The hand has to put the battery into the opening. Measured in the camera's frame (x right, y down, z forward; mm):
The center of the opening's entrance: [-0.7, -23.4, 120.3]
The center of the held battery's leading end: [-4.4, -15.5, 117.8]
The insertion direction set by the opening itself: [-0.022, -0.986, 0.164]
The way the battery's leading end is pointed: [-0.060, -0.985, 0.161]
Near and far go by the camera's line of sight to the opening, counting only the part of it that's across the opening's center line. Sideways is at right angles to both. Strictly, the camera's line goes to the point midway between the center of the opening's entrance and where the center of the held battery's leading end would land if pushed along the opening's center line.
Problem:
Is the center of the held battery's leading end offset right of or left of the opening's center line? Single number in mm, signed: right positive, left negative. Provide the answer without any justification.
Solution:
-3.9
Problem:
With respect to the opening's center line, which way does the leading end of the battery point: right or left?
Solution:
Left
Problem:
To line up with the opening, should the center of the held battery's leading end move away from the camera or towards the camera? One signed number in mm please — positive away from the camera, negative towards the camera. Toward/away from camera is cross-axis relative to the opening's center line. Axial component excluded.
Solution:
1.2
